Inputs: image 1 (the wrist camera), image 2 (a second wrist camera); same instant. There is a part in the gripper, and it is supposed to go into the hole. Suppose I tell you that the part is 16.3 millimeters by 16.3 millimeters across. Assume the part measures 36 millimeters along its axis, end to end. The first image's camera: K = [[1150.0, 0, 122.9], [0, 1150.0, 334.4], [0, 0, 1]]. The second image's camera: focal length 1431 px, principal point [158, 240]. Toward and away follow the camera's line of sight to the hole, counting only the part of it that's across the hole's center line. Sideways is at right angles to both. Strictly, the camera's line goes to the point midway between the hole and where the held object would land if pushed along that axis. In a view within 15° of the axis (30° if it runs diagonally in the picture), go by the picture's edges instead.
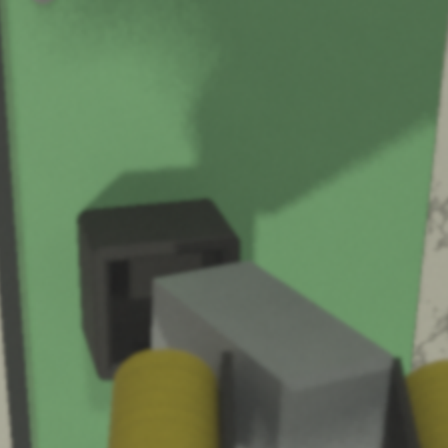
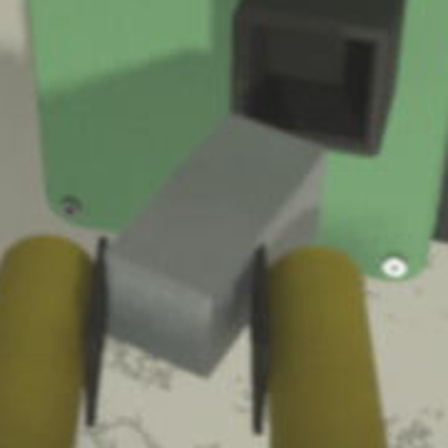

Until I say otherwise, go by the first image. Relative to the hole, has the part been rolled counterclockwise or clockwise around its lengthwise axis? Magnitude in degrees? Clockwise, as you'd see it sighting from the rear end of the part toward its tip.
Clockwise, 2°
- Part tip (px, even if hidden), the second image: [277, 168]

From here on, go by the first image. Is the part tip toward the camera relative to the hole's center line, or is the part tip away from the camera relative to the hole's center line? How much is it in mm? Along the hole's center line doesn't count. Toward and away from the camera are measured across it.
Toward, 4.4 mm

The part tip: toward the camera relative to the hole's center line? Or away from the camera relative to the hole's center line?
Toward
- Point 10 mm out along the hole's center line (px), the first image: [182, 338]
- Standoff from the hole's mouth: 13.8 mm
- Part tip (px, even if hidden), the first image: [197, 317]
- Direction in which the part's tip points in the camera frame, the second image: [0.51, -0.60, 0.62]
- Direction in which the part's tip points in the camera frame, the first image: [-0.43, -0.40, 0.81]
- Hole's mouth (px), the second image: [307, 86]
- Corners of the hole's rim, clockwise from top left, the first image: [110, 264], [224, 252], [222, 354], [113, 366]
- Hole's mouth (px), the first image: [168, 310]
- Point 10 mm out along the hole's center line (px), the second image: [293, 125]

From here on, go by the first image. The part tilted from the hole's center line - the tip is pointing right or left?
Left
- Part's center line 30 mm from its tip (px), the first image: [309, 406]
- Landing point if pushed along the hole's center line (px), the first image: [176, 279]

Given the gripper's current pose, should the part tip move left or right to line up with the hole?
Left

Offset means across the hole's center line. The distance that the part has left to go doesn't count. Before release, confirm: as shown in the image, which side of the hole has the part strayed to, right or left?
Right
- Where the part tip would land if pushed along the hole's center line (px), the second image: [296, 114]

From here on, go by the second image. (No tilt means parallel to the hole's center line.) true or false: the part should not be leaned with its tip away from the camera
false

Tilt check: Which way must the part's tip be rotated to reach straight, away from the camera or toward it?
The tip must be rotated 4° away from the camera.
